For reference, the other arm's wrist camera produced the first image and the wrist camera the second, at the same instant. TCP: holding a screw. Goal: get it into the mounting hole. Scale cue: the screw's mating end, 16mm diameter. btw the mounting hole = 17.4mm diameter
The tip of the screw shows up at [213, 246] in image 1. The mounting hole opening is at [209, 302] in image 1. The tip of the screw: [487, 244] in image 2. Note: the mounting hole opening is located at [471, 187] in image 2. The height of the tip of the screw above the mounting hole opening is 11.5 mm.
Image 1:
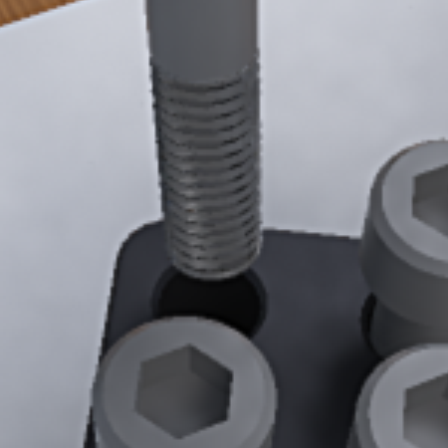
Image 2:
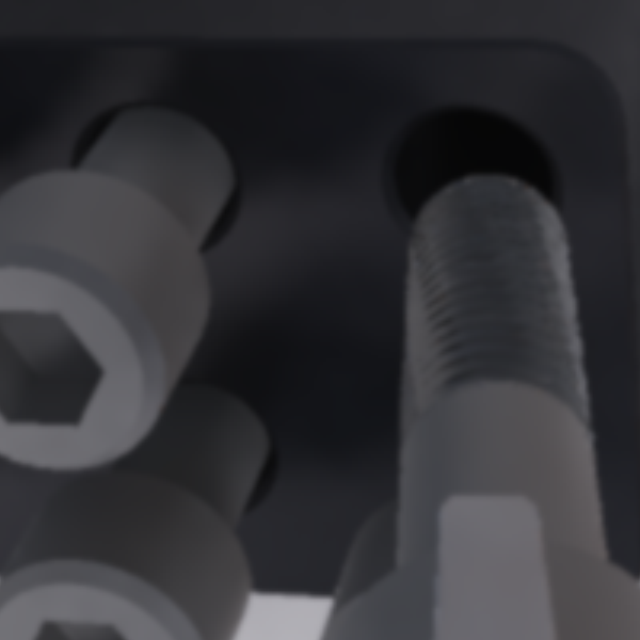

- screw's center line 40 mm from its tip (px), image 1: [203, 46]
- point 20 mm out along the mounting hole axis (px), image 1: [211, 236]
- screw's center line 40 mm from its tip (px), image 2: [497, 467]
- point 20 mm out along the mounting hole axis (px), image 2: [436, 288]
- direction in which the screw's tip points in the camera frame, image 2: [0.00, -0.27, 0.96]
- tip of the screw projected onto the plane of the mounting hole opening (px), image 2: [505, 188]
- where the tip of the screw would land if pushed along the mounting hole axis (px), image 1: [212, 284]
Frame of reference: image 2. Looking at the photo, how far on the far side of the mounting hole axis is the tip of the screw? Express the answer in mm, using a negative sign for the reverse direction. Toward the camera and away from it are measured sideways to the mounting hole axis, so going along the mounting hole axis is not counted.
-1.2
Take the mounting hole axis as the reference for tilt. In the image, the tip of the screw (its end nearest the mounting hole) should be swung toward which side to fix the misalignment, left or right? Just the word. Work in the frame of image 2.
right
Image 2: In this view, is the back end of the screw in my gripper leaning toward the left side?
No
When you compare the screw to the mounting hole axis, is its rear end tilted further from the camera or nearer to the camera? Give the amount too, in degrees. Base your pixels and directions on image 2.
nearer, 8°
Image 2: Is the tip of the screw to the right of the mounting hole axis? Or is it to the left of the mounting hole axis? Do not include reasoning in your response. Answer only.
right
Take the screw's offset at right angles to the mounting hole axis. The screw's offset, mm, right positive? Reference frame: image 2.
3.4 mm
